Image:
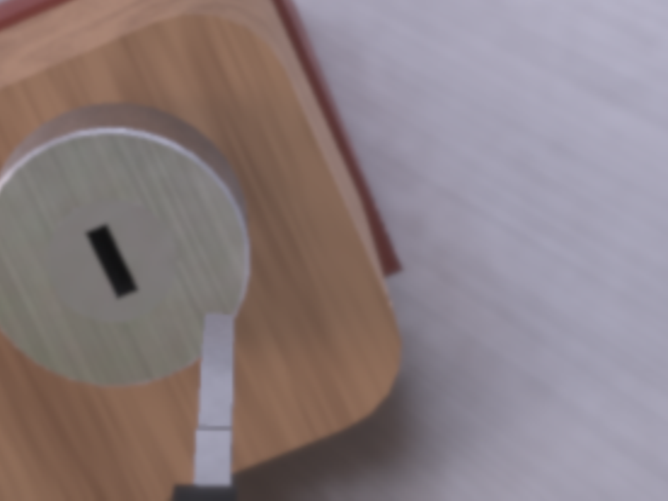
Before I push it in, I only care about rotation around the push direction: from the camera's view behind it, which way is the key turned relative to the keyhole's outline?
Clockwise
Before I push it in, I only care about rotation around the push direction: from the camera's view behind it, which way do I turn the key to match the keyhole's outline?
Counterclockwise
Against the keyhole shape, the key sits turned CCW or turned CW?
CW
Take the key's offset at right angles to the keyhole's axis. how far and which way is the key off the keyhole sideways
10 mm right
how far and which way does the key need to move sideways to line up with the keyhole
10 mm left
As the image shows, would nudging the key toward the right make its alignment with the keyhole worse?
Yes
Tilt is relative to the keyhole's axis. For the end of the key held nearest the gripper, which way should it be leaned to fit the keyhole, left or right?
right
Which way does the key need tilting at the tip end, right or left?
Left
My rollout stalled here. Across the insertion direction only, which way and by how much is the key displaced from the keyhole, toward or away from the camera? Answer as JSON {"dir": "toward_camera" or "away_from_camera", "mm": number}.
{"dir": "toward_camera", "mm": 11}
